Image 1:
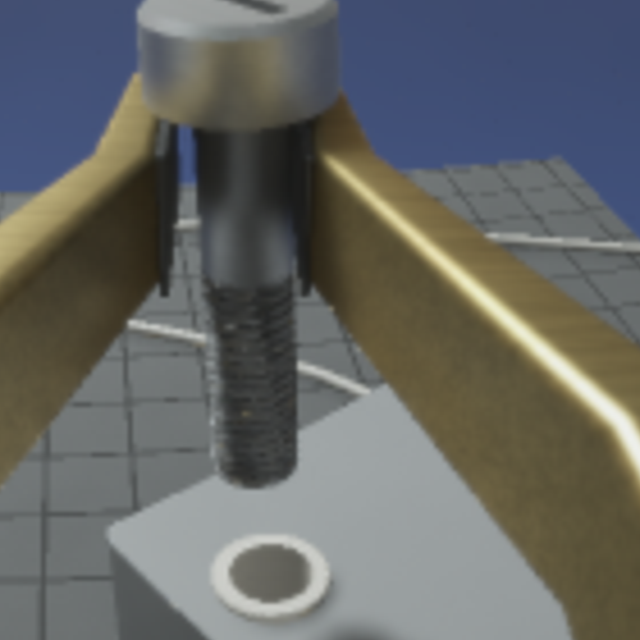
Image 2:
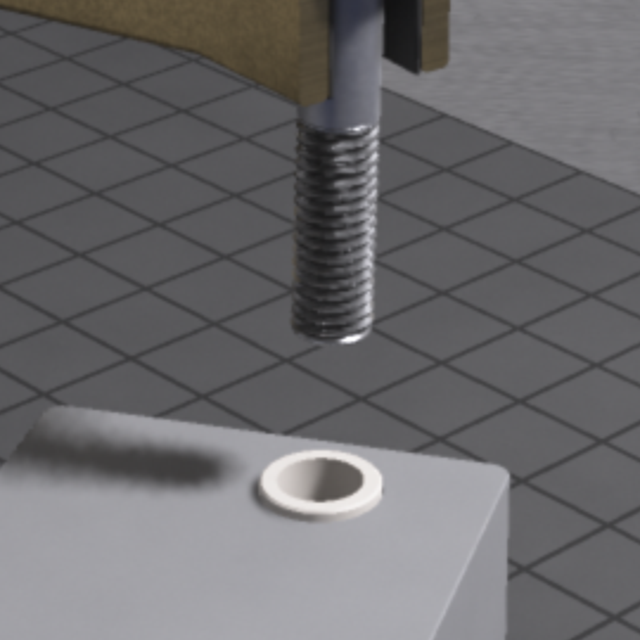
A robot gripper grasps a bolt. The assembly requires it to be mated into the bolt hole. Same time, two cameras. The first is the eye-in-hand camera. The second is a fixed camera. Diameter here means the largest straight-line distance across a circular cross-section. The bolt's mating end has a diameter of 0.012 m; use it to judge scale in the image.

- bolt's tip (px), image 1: (255, 463)
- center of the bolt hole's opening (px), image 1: (271, 572)
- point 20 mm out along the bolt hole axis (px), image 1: (274, 480)
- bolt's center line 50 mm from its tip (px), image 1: (242, 140)
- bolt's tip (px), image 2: (331, 328)
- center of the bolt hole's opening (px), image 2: (320, 479)
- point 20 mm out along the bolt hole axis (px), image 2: (319, 359)
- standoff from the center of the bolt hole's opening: 23.9 mm
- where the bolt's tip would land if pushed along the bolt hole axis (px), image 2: (332, 472)
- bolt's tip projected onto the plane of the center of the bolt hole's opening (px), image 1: (253, 576)
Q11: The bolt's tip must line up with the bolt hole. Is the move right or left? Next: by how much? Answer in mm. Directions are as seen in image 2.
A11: left, 1.7 mm
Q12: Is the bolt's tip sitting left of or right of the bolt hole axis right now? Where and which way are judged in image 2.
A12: right
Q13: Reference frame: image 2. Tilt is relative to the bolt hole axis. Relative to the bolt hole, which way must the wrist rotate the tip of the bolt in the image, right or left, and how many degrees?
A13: Right, 2 degrees
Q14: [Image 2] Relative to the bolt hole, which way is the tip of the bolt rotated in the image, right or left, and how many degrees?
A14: Left, 2 degrees
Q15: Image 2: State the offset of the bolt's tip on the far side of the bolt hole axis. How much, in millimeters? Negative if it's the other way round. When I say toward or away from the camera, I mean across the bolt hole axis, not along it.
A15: 2.2
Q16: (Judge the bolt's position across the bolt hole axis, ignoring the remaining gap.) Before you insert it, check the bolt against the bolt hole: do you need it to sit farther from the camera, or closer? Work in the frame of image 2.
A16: Closer
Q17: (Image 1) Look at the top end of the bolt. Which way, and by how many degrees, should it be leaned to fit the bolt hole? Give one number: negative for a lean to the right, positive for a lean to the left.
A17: -2°
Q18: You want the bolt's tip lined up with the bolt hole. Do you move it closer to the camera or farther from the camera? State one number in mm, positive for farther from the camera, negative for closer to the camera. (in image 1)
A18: 0.9
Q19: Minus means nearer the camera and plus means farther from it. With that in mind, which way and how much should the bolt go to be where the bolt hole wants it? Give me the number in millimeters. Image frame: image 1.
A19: +0.9 mm
